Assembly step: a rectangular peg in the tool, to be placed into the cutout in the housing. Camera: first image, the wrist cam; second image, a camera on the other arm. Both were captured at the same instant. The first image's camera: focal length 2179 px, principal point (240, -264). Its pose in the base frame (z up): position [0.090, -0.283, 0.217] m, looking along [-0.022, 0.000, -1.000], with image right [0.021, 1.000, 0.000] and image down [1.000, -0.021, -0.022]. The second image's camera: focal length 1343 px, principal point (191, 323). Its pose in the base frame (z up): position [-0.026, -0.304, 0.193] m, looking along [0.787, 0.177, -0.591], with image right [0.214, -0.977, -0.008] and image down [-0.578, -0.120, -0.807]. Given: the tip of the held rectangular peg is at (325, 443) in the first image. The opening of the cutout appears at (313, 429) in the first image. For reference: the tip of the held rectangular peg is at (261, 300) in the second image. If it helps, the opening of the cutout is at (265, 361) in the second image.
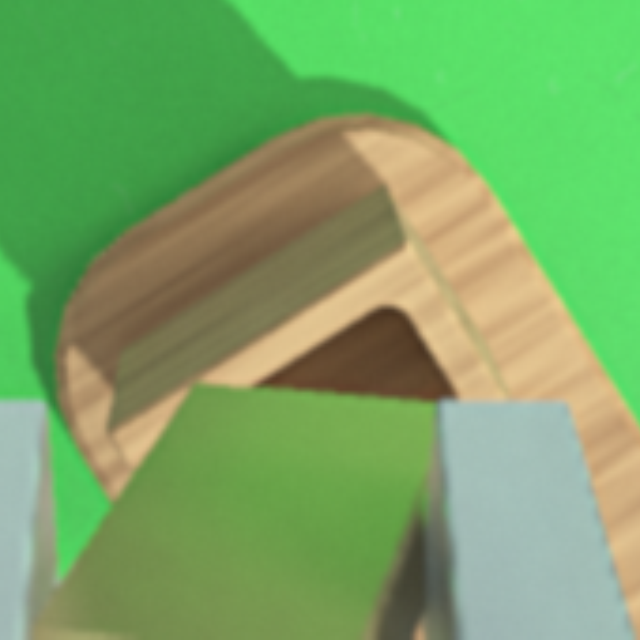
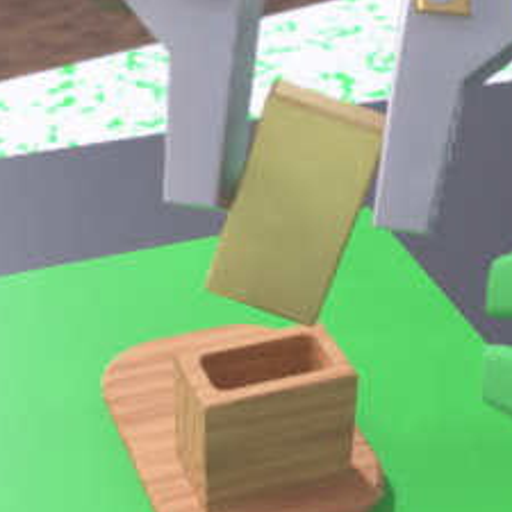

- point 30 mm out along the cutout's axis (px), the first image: (332, 590)
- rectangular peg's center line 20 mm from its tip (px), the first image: (246, 603)
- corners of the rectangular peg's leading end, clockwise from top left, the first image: (204, 389), (447, 410), (448, 499), (206, 475)
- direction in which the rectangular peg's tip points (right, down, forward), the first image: [0.25, -0.12, 0.96]
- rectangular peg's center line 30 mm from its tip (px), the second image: (327, 115)
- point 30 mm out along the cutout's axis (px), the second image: (270, 192)
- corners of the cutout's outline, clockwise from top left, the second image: (195, 356), (311, 331), (336, 366), (216, 393)
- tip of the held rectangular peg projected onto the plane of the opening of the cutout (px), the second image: (259, 373)
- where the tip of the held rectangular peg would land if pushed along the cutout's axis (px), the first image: (317, 383)
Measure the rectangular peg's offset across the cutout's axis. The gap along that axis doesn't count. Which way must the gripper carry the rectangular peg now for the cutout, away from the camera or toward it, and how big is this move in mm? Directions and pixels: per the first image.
Away from the camera, 3.0 mm.
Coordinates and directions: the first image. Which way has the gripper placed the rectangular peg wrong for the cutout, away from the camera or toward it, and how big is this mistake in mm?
Toward the camera, 3.0 mm.
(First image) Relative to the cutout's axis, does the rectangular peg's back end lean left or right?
left
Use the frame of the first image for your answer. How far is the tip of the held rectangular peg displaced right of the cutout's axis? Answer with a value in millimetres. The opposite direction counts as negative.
0.6
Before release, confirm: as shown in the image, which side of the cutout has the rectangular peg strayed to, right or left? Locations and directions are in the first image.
Right
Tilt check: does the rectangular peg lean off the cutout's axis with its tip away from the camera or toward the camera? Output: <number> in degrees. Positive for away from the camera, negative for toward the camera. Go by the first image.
-6
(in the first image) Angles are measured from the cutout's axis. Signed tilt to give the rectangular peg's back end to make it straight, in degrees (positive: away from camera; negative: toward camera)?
-6°
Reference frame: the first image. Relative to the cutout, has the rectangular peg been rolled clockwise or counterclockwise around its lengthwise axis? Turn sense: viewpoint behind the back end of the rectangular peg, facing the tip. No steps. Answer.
clockwise
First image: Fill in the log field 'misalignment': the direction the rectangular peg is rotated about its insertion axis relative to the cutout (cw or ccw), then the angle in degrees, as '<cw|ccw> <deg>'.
cw 32
